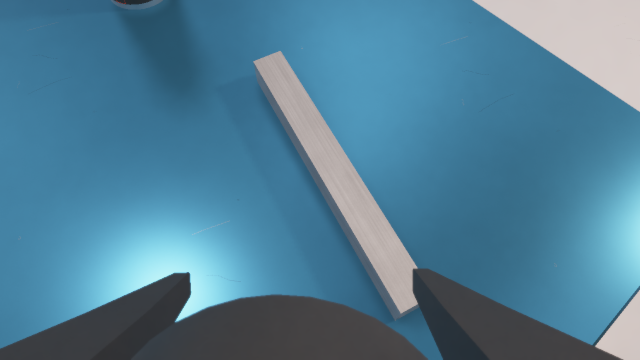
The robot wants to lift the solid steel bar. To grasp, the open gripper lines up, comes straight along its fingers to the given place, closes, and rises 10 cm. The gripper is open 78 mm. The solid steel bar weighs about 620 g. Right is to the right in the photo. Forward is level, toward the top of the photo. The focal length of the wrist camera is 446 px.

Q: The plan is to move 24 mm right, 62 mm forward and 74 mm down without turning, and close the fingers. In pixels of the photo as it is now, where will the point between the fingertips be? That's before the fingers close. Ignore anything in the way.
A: (351, 205)

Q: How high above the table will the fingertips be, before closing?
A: 23 mm

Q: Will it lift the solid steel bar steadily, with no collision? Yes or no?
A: No

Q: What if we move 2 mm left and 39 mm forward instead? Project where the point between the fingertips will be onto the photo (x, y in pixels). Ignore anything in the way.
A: (298, 183)

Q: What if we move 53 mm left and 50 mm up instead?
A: (82, 232)
